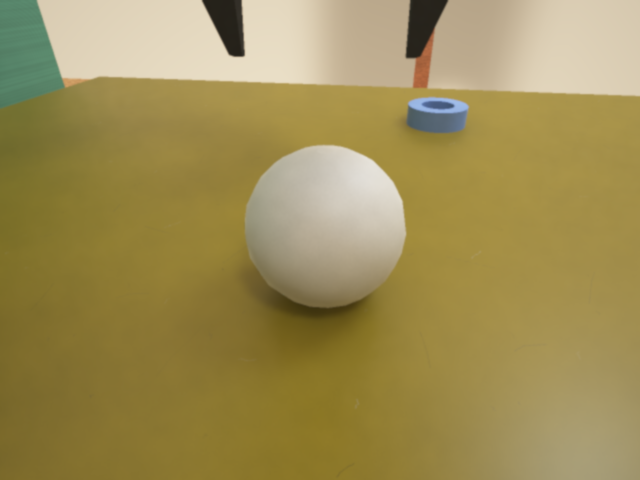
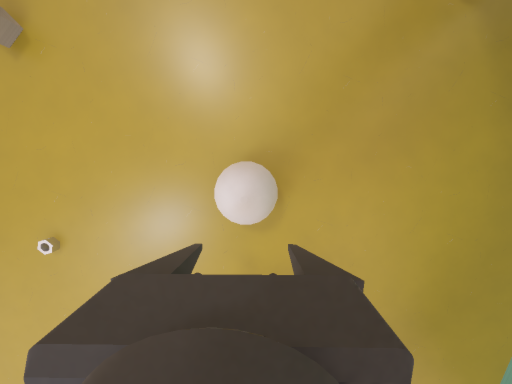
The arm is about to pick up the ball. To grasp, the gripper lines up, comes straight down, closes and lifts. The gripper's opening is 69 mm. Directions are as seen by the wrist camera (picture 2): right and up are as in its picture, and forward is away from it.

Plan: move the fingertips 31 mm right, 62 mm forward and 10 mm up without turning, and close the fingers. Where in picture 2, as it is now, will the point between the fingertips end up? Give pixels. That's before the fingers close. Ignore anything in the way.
(275, 221)

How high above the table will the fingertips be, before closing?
36 mm

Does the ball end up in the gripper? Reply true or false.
false

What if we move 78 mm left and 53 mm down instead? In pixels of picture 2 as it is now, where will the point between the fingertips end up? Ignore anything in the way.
(149, 311)

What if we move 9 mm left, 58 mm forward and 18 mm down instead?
(240, 247)
